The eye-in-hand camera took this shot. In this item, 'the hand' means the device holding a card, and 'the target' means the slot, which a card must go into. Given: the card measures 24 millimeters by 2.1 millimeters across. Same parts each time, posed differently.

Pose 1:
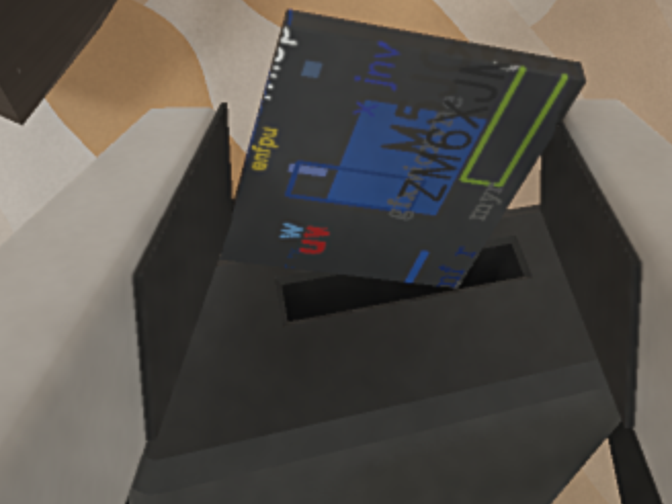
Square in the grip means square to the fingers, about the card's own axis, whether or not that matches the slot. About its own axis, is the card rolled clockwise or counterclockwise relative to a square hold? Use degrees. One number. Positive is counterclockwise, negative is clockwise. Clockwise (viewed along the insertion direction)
+1

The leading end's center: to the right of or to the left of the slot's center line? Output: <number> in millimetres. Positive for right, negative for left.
-6.8
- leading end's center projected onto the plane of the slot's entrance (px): (337,288)
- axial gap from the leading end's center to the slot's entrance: 4.7 mm

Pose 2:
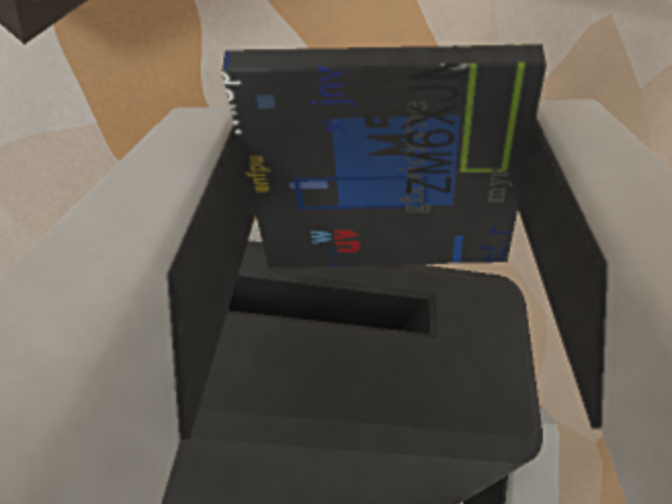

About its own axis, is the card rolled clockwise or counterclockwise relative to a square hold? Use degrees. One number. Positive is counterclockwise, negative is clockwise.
0

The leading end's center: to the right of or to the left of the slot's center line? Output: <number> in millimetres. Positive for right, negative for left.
+2.9
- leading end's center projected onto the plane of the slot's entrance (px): (348,308)
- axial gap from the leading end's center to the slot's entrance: 13.6 mm

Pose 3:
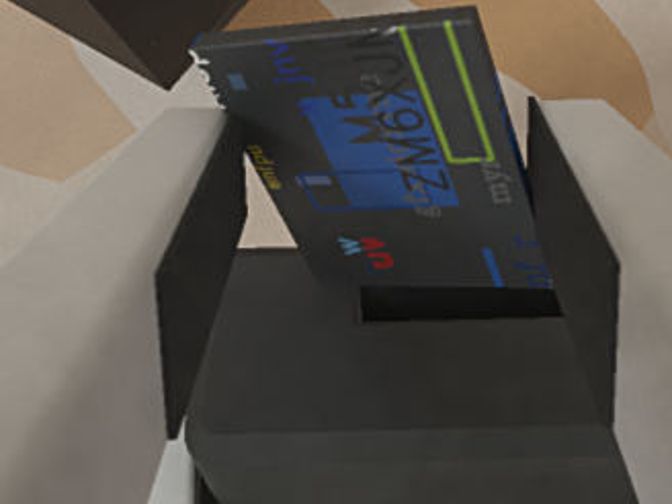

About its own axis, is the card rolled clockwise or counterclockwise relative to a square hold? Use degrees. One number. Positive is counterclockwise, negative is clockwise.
-14

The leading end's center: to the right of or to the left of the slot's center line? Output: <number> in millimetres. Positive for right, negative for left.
-5.4
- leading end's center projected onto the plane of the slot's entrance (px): (432,297)
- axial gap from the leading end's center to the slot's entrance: 4.3 mm
